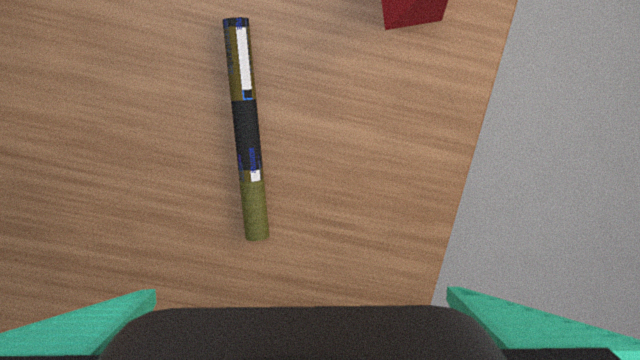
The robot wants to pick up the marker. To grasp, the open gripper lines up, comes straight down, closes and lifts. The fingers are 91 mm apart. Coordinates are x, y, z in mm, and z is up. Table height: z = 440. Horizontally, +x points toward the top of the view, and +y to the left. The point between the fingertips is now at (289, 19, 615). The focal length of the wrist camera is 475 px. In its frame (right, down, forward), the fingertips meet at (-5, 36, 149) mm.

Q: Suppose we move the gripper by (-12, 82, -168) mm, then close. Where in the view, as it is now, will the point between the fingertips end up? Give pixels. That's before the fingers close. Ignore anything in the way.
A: (178, 199)

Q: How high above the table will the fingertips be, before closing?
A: 8 mm

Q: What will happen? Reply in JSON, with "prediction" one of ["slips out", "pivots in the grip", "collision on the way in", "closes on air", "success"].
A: {"prediction": "collision on the way in"}
